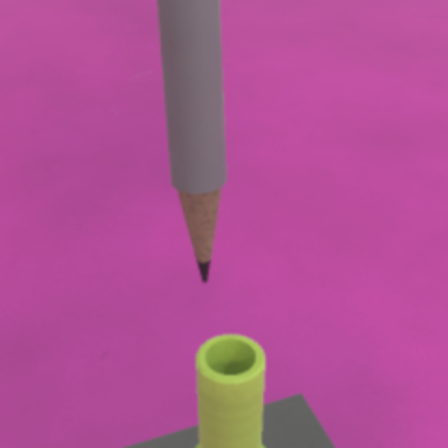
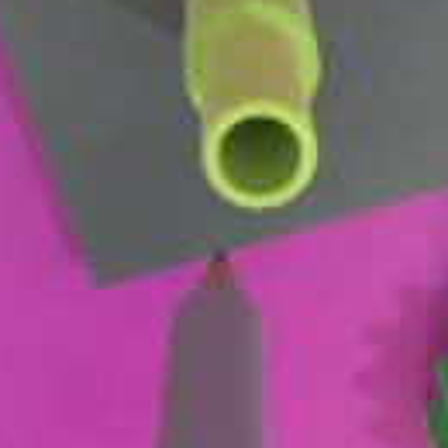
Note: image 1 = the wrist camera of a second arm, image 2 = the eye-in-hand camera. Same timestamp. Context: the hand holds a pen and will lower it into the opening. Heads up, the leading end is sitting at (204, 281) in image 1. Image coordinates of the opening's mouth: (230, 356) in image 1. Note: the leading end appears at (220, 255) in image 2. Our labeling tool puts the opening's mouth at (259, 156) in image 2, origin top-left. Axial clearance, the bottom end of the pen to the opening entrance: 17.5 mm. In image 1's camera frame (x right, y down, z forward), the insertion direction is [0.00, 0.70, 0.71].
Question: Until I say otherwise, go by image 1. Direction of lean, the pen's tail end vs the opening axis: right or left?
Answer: left
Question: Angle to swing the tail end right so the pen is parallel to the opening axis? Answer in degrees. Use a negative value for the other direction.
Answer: +2
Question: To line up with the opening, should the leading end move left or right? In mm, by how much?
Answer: 3.6 mm right
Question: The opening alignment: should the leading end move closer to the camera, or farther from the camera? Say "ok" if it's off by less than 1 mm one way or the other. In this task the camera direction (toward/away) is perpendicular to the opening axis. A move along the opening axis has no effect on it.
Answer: farther
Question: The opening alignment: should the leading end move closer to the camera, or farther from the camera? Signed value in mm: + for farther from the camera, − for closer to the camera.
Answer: +2.7
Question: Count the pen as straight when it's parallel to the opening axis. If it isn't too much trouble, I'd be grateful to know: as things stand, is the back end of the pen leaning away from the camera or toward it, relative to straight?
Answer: Away
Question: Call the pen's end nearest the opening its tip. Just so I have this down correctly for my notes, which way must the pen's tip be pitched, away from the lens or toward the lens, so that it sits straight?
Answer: Away
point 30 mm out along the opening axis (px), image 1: (231, 195)
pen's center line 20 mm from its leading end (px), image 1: (197, 153)
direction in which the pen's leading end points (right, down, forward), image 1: [0.03, 0.75, 0.67]
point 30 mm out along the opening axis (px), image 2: (271, 292)
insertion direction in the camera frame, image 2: [0.01, -0.45, 0.89]
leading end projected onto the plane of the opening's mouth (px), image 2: (218, 180)
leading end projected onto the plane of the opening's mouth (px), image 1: (207, 369)
